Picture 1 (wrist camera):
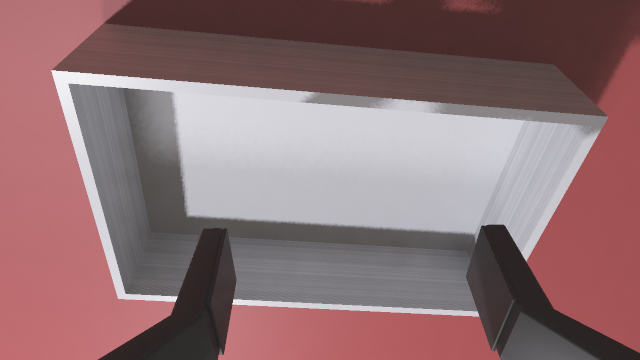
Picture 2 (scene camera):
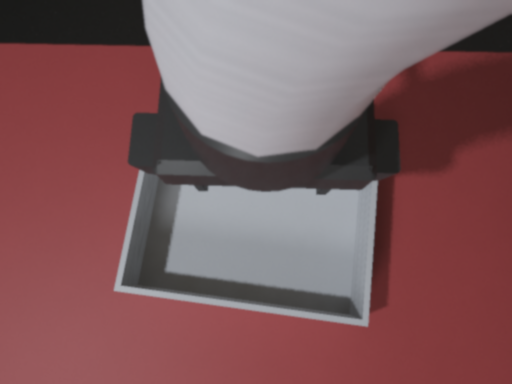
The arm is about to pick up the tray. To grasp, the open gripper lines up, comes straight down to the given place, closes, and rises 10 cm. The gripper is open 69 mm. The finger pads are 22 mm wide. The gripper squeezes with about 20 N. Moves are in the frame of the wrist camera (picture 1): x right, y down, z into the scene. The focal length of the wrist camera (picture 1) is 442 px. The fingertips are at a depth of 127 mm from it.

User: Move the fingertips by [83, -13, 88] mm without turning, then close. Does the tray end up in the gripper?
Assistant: Yes.
